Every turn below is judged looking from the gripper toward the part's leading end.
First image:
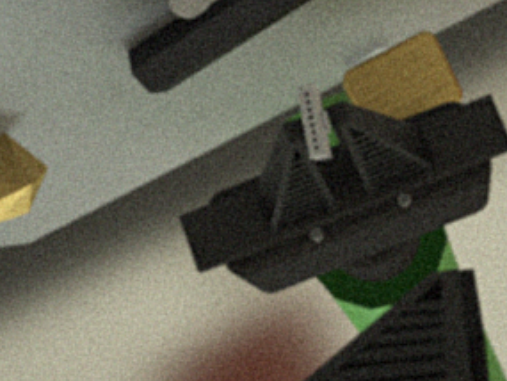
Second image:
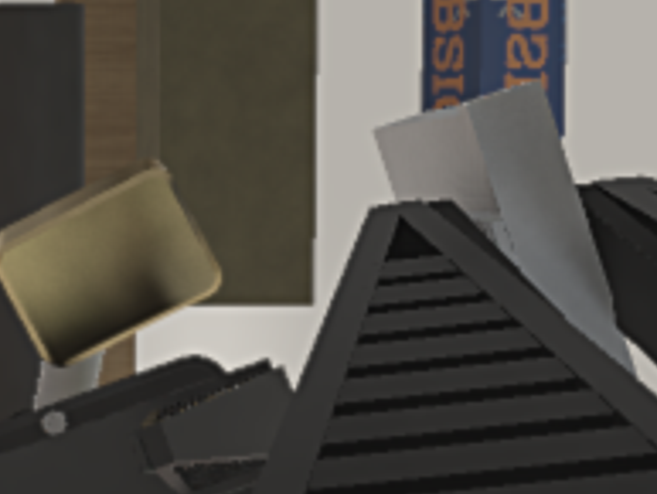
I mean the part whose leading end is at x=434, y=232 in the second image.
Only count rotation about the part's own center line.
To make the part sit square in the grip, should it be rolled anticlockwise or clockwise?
Clockwise
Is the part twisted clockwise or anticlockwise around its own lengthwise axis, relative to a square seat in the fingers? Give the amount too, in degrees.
12 degrees anticlockwise
